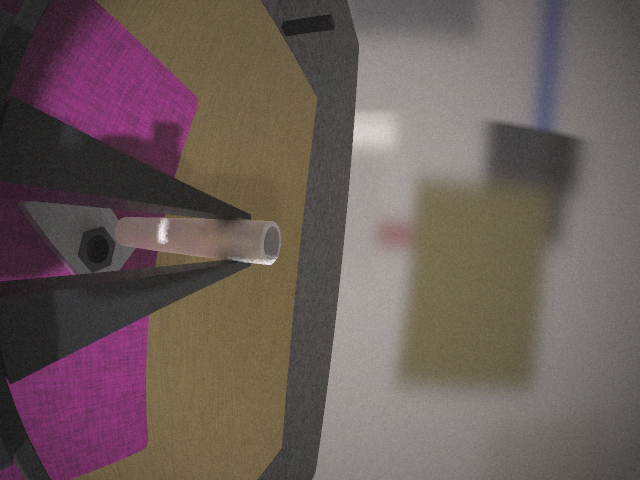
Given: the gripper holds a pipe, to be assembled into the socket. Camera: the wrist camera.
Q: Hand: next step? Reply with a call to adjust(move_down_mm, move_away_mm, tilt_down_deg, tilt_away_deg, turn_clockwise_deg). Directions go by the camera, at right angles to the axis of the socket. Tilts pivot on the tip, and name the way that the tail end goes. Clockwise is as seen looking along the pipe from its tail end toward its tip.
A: adjust(16.6, -6.3, 1, 2, 0)
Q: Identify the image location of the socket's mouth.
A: (97, 249)
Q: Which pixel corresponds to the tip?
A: (126, 231)
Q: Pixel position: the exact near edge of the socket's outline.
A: (86, 247)
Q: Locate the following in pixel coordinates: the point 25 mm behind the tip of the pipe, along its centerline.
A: (145, 233)
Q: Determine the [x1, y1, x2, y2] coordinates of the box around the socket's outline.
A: [86, 235, 108, 263]
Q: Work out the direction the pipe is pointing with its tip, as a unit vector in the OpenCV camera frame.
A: [-0.95, -0.06, 0.30]
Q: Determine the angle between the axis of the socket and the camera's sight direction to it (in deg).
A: 29 deg
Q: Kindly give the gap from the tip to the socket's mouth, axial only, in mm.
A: 28.4 mm
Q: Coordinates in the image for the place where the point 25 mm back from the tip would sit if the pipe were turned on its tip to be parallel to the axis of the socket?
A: (146, 233)
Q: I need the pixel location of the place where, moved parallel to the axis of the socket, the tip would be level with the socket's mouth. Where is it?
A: (107, 229)
